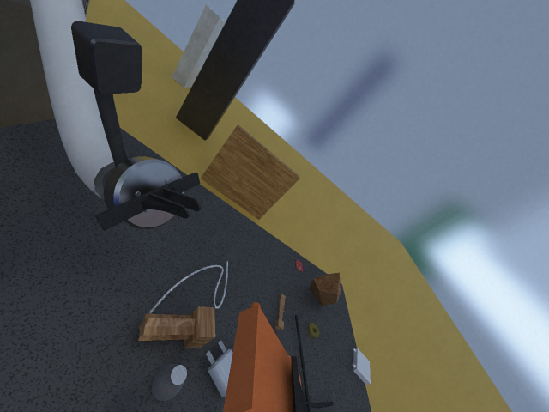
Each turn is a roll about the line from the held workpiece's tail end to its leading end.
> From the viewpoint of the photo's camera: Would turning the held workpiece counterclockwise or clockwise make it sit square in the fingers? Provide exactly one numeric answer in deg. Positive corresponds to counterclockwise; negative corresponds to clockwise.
-24
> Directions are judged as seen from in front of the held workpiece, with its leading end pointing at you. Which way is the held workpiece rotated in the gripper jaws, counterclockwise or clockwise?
clockwise
